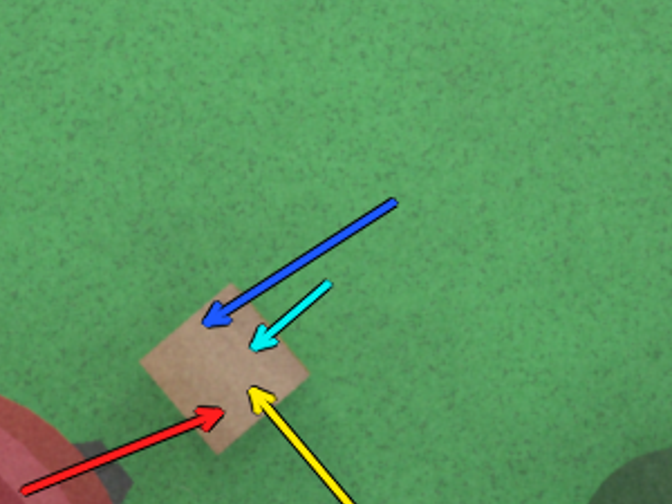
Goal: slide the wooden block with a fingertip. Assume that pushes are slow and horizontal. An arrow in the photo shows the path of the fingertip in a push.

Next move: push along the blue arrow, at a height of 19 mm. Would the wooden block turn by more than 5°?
Yes.
